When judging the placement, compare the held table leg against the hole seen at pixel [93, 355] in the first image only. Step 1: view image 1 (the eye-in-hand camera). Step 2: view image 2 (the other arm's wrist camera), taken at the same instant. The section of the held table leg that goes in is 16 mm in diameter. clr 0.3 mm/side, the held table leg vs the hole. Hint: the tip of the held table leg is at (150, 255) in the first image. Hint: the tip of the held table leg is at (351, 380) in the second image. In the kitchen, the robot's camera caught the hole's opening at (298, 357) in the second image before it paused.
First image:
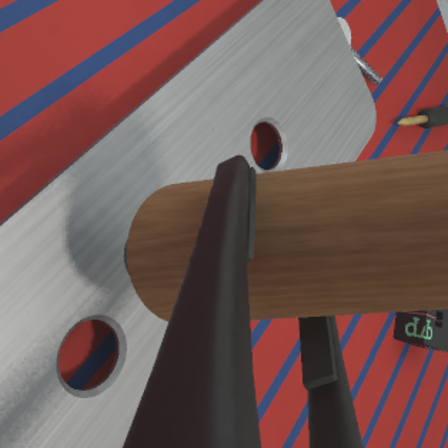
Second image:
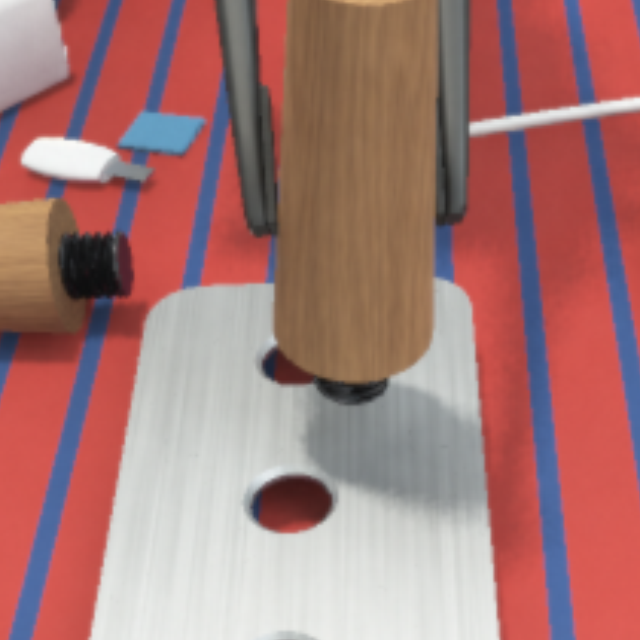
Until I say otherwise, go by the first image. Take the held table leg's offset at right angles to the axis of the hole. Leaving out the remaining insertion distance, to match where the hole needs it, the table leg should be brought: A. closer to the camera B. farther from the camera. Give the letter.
A
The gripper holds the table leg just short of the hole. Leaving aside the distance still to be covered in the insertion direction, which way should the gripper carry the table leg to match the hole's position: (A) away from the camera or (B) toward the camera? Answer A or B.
B
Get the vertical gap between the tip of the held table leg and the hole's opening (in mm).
11.5 mm
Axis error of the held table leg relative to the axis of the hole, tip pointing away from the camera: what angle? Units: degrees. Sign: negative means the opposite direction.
3
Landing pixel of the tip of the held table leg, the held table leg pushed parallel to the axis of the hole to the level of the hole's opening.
(123, 253)
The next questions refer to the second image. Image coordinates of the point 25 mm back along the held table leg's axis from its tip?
(354, 280)
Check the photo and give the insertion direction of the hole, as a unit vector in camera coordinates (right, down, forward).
[0.04, 0.61, 0.79]
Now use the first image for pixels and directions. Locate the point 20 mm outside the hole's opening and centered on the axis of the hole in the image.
(142, 371)
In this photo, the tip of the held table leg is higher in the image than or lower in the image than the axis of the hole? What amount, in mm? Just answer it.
Higher, 25.4 mm
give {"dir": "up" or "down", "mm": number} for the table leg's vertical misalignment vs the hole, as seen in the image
{"dir": "up", "mm": 25.4}
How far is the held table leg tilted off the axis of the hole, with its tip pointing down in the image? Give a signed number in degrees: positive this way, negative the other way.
5
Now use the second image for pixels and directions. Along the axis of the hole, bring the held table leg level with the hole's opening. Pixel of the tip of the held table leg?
(355, 421)
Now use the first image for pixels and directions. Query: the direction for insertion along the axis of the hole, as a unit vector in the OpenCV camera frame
[-0.72, 0.07, 0.69]
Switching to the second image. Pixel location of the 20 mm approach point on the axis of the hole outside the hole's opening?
(287, 281)
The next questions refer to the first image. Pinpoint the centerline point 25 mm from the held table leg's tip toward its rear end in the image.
(218, 249)
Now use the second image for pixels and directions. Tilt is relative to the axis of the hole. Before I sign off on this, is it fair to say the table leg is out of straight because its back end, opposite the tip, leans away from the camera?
No
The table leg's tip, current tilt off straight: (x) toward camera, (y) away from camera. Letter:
y
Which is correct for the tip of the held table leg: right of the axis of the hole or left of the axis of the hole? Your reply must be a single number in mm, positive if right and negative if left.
10.7
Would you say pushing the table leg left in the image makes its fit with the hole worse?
No
